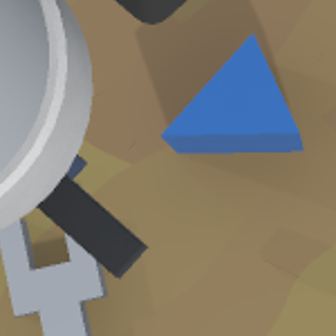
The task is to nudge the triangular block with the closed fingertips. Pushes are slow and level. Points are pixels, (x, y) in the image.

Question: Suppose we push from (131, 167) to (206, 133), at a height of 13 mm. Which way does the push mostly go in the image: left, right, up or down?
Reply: right

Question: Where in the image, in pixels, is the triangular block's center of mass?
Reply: (242, 111)

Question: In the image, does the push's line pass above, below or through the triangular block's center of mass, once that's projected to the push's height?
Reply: Through it

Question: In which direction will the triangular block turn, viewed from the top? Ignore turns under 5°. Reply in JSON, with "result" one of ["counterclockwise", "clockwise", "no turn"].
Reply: {"result": "no turn"}
